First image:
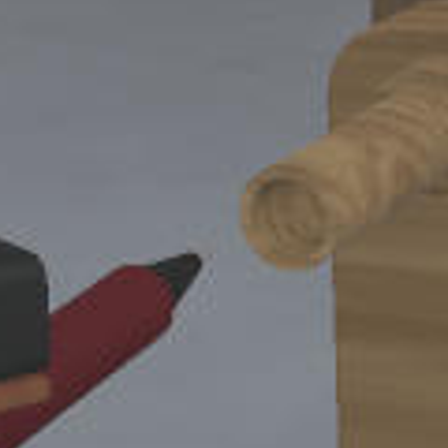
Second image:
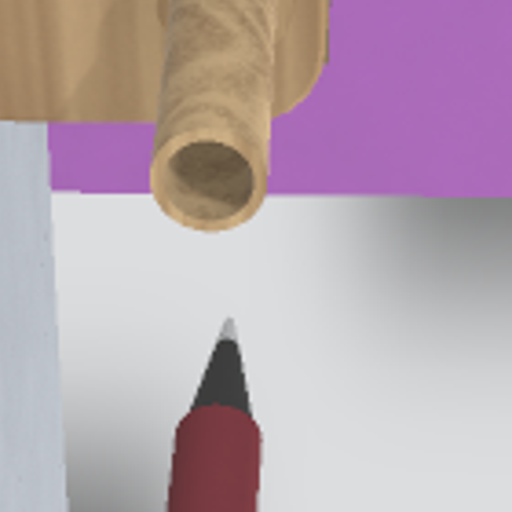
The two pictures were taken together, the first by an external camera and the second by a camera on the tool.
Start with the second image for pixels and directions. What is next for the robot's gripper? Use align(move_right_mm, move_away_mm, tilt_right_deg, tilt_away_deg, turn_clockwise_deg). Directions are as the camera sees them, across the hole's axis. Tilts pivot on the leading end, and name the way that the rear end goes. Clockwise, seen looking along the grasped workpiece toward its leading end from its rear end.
align(-2.8, -1.0, 1, -3, 0)
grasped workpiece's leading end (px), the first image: [209, 250]
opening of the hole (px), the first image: [288, 219]
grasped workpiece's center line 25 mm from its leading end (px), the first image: [86, 340]
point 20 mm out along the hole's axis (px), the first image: [197, 277]
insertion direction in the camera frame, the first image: [0.36, -0.24, 0.90]
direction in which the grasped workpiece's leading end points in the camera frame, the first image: [0.31, -0.27, 0.91]
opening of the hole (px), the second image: [208, 181]
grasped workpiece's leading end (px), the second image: [229, 320]
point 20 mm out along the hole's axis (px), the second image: [197, 308]
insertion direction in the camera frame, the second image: [0.01, -0.71, 0.70]
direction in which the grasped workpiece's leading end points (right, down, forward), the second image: [0.03, -0.74, 0.67]
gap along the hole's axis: 19.9 mm
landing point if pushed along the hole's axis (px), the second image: [238, 194]
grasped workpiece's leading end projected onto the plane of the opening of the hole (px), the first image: [299, 194]
